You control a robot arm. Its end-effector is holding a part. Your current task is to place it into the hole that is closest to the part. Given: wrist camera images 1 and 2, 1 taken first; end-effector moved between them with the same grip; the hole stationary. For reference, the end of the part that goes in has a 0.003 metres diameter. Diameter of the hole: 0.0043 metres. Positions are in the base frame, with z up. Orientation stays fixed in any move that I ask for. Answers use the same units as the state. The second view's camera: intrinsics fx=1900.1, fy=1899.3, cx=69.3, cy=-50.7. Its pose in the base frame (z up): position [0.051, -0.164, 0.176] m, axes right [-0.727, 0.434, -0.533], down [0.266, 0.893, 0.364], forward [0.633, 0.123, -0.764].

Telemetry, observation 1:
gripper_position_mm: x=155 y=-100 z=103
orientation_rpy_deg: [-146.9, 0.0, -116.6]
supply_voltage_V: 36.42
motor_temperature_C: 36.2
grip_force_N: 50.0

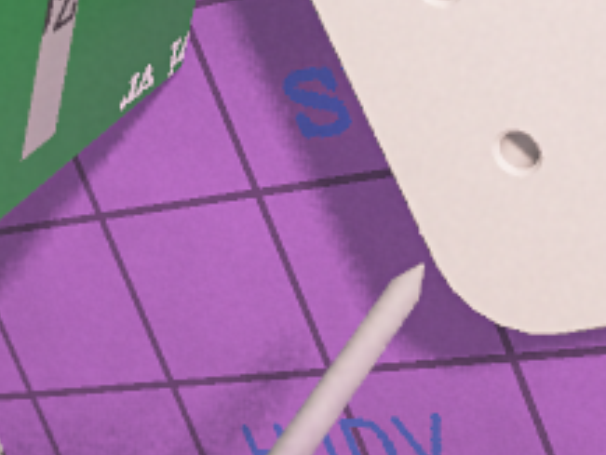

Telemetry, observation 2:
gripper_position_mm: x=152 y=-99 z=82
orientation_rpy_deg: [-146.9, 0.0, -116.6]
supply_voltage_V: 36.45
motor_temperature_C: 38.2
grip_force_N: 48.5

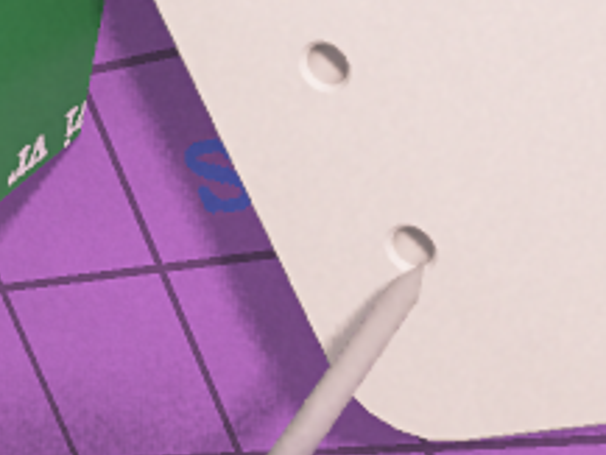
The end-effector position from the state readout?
x=152 y=-99 z=82

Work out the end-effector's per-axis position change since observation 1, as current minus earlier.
x=-3 y=1 z=-21
